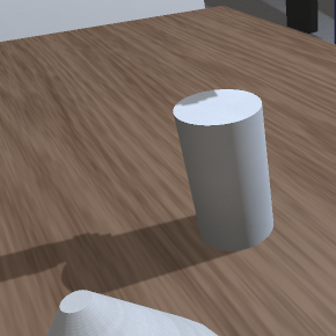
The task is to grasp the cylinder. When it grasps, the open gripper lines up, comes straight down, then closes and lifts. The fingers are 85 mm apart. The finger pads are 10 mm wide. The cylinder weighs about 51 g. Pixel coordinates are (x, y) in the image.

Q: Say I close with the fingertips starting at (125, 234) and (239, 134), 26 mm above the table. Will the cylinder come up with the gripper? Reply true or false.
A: false
